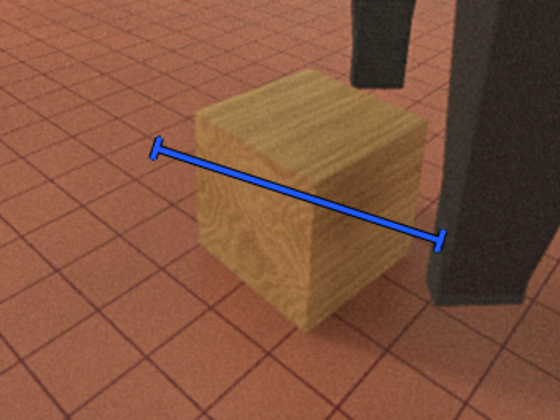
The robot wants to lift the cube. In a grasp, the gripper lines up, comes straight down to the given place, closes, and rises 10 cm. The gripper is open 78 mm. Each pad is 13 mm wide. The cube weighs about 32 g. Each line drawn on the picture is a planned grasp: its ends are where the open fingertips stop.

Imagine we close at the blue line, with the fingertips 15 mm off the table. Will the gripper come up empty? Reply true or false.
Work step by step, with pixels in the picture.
Open fingertips: (156, 148) and (440, 240)
Way in: clear.
The fingers overlap it by 23 mm from their tips.
Width at the pads: 42 mm
Once gripped, the pads press on it about 10° from head-on.
Weight: about 32 g
Center of mass: (307, 185), 1 mm horizontally from the middle of where it's gripped
The pads can hold that.
Answer: false
